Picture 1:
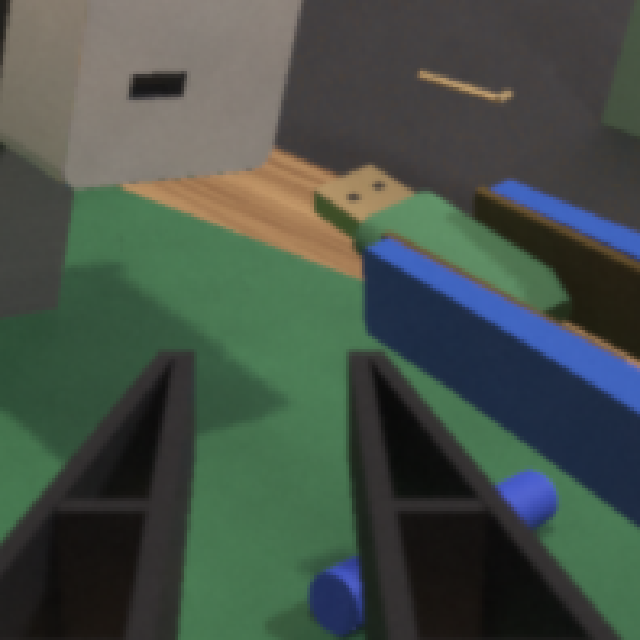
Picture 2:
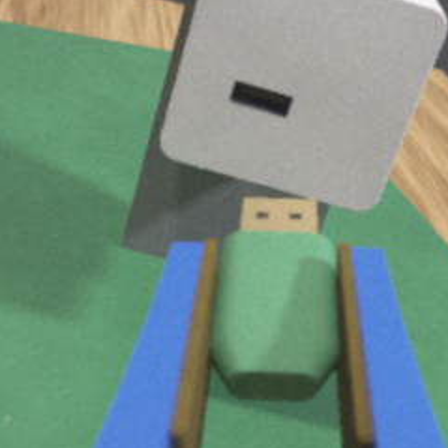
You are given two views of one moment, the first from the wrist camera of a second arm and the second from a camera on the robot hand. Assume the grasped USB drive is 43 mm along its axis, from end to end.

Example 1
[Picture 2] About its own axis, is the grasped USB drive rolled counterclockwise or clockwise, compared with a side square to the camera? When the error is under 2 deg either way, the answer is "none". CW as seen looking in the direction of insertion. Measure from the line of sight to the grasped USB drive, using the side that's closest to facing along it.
none
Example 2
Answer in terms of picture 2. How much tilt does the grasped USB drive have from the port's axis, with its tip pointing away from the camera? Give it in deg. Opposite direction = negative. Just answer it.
-4.3
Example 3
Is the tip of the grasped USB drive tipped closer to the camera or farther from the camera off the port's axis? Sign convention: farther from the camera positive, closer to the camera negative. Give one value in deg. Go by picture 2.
-4.3
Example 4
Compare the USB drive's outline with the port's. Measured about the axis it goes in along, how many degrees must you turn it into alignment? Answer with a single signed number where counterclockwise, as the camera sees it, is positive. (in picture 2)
-15.9 degrees
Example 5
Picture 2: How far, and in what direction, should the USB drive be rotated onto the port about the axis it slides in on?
15.9 degrees clockwise
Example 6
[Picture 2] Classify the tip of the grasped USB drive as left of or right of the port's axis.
Right
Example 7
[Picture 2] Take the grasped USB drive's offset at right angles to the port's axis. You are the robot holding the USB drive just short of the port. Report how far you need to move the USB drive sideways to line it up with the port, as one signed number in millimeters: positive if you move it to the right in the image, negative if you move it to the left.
-3.9 mm
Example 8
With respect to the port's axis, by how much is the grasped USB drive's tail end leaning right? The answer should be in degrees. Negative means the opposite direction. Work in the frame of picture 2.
-1.0
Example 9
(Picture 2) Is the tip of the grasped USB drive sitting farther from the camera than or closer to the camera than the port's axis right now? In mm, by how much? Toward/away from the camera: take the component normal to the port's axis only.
Farther, 3.4 mm
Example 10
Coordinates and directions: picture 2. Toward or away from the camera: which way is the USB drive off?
Away from the camera
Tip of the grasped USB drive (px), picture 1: (341, 187)
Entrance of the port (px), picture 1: (158, 86)
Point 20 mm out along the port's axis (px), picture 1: (229, 125)
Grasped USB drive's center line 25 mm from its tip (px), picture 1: (452, 261)
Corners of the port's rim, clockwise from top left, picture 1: (131, 74), (188, 71), (183, 97), (127, 101)
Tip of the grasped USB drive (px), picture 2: (279, 209)
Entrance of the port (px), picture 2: (261, 99)
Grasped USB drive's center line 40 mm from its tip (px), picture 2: (273, 368)
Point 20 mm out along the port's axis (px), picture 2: (259, 136)
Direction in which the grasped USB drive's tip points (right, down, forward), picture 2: [0.04, -0.54, 0.84]
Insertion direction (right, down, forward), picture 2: [0.03, -0.47, 0.88]
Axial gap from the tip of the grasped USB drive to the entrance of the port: 43.2 mm
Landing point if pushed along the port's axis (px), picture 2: (279, 115)
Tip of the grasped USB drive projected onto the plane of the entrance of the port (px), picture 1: (176, 97)
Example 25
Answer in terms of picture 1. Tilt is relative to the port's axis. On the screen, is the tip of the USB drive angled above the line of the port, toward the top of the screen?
Yes
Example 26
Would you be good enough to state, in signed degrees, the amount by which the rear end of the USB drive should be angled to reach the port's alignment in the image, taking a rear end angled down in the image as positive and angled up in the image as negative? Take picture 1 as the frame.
-3.9°
